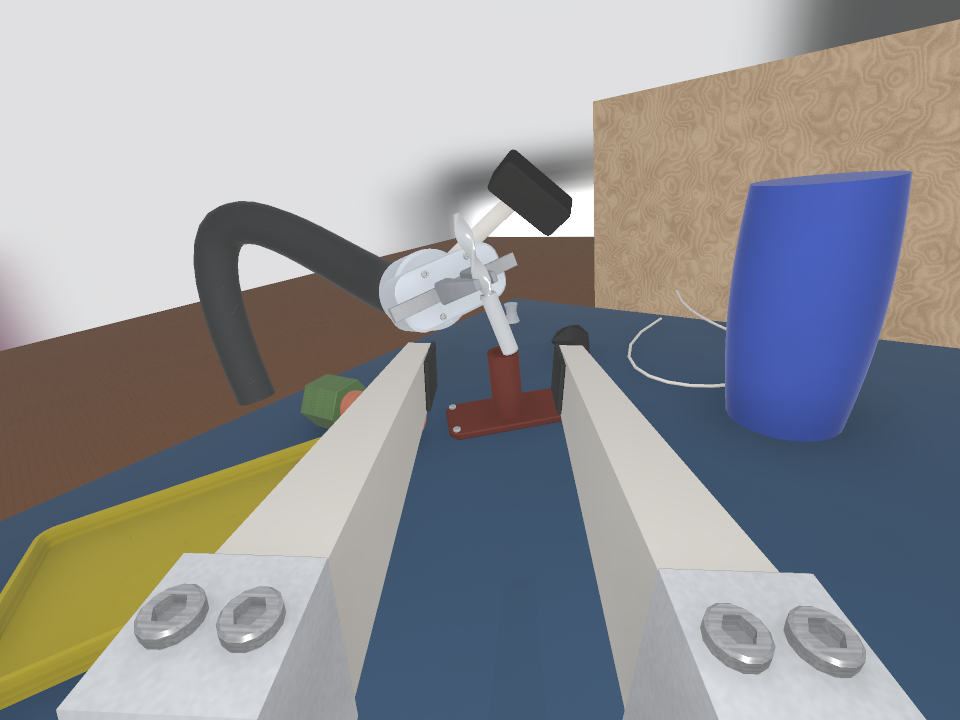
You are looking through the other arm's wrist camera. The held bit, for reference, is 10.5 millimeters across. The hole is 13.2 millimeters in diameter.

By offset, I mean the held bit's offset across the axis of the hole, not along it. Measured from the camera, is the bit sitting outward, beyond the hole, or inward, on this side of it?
Inward
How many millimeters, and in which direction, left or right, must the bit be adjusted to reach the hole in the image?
5.6 mm, left
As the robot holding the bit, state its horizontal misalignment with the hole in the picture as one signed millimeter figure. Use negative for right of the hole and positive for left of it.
-5.6 mm
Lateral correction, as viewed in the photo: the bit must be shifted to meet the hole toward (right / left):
Left
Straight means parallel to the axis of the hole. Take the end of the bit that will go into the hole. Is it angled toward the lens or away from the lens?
Toward the lens
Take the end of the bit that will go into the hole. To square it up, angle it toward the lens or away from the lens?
Away from the lens
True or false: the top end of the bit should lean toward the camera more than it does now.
True
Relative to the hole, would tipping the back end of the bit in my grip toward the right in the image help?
Yes
